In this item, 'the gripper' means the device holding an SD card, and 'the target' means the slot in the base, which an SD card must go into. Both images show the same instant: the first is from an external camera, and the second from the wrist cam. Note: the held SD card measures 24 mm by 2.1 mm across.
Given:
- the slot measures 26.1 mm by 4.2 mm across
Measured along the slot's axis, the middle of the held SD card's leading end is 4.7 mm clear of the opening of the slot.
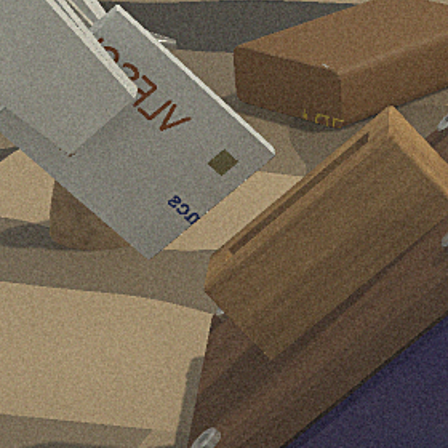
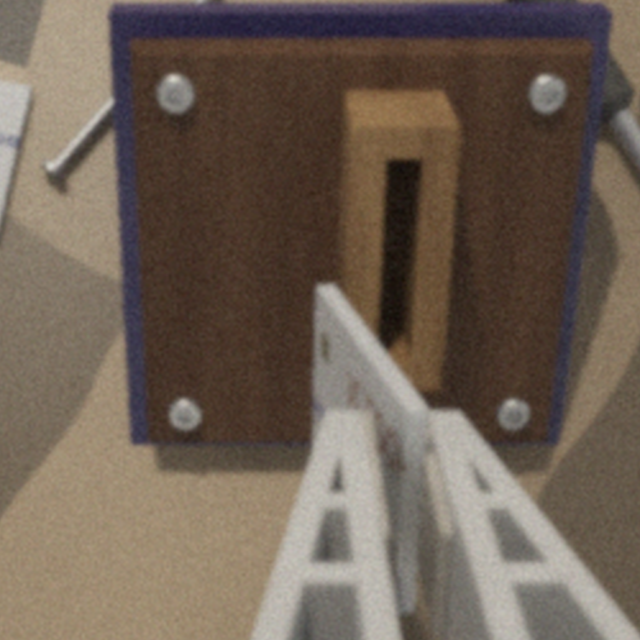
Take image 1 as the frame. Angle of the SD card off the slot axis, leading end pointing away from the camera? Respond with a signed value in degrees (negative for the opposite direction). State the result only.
13
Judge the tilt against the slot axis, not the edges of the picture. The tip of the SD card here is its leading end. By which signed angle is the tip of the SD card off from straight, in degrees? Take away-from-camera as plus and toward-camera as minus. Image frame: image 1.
+13°
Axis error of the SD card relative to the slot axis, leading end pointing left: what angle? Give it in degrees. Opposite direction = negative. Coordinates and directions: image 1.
-4
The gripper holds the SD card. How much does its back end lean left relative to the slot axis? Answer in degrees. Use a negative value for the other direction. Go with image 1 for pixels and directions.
4
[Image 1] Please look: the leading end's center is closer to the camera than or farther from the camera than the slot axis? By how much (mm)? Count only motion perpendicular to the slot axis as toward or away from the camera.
Farther, 12.3 mm
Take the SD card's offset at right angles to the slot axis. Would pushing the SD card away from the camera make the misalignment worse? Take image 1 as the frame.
Yes
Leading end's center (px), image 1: (211, 205)
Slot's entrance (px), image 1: (297, 196)
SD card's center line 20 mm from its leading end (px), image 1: (113, 117)
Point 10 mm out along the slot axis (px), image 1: (247, 144)
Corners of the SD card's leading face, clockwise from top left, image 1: (148, 253), (274, 148), (276, 156), (149, 261)
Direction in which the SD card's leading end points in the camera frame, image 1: [0.64, 0.64, 0.44]
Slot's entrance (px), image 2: (398, 265)
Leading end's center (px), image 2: (321, 377)
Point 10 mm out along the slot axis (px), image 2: (407, 299)
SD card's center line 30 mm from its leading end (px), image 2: (405, 506)
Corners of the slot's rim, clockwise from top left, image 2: (386, 159), (423, 159), (410, 364), (376, 364)
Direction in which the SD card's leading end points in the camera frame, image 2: [-0.24, -0.46, 0.86]
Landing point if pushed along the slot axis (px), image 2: (320, 359)
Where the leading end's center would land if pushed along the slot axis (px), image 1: (234, 228)
